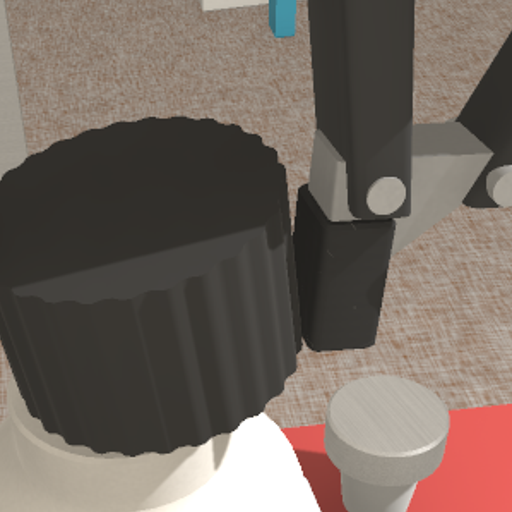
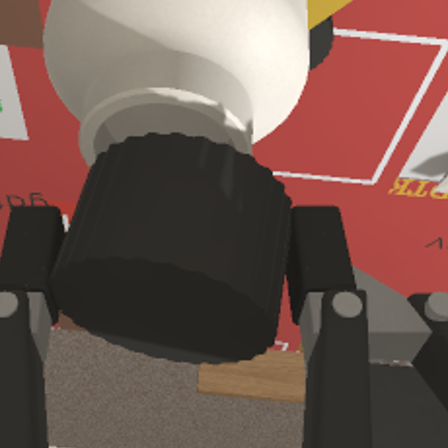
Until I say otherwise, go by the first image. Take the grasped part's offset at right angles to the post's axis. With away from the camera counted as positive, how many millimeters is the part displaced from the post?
-3.8 mm
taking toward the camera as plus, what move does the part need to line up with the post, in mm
-3.8 mm
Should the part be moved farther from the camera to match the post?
Yes
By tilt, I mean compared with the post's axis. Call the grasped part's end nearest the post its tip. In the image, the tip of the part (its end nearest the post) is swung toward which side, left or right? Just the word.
right
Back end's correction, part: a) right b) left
a
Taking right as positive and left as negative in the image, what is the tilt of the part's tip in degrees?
7°
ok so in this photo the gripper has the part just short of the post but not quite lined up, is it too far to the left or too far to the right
too far to the right
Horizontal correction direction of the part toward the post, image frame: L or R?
L
